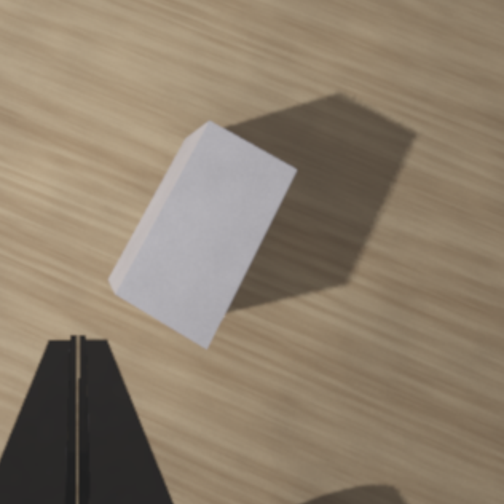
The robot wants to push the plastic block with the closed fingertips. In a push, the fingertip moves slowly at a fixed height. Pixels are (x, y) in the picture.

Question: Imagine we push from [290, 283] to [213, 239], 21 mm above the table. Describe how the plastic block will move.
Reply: It slides along with almost no turn.
